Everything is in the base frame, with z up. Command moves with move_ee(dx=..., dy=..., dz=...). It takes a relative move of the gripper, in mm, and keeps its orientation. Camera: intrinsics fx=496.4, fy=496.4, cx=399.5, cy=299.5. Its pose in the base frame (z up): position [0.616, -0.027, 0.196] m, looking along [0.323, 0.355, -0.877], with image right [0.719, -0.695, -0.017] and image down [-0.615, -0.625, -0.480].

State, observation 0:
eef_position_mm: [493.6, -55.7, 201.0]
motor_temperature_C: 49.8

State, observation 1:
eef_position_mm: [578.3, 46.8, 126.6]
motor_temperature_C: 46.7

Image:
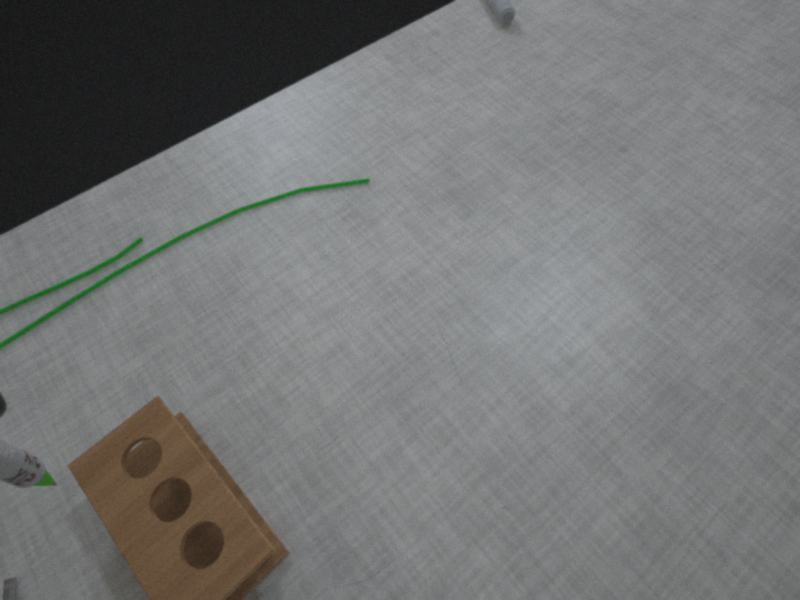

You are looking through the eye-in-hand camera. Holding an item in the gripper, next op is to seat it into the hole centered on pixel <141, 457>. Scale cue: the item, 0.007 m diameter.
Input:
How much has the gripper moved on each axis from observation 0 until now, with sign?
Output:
[84.7, 102.5, -74.4]

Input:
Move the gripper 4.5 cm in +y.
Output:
move_ee(dx=0.0, dy=45.0, dz=0.0)

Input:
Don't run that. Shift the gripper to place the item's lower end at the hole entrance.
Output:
move_ee(dx=10.8, dy=9.1, dz=-37.1)
